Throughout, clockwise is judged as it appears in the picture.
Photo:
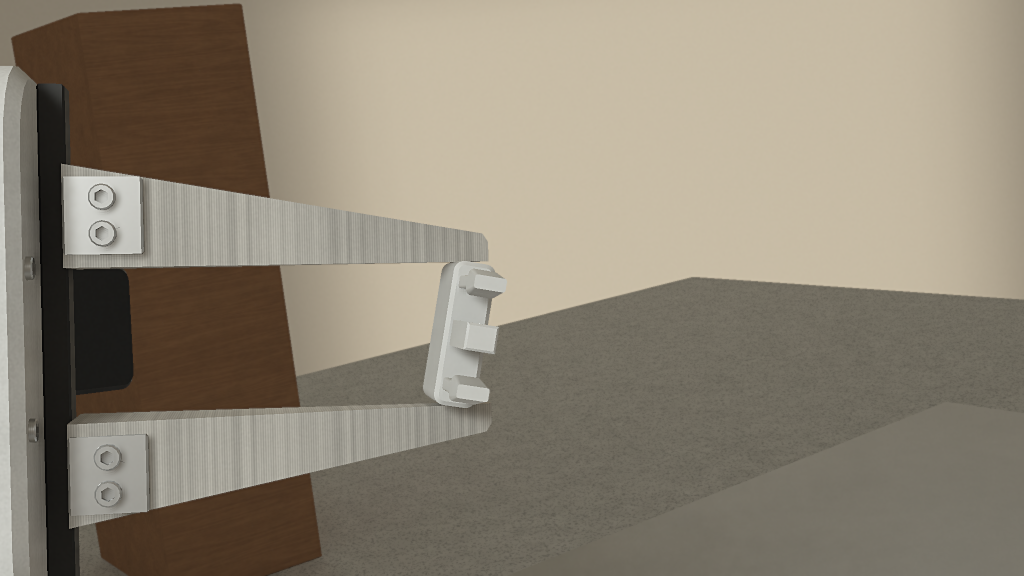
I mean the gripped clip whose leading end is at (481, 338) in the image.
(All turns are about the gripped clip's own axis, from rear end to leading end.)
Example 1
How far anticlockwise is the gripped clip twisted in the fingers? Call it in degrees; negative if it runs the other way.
-10
